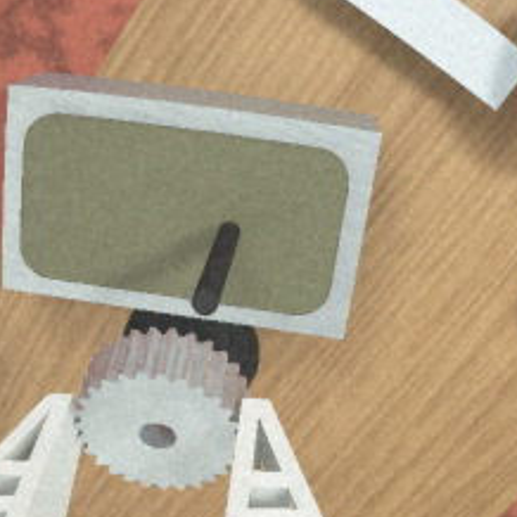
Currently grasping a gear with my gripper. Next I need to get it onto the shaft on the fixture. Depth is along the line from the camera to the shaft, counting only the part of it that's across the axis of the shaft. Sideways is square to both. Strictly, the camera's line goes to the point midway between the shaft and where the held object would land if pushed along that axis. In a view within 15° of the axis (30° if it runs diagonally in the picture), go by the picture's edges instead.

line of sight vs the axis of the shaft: 24 deg
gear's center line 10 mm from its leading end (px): (159, 427)

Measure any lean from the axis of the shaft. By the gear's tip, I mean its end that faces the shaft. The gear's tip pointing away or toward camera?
toward

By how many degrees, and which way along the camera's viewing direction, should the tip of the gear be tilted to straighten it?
15° away from the camera
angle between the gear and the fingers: 0 deg
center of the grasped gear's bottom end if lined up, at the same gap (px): (174, 391)
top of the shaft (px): (203, 305)
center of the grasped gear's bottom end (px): (167, 390)
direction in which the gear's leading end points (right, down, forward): [0.03, -0.64, 0.77]
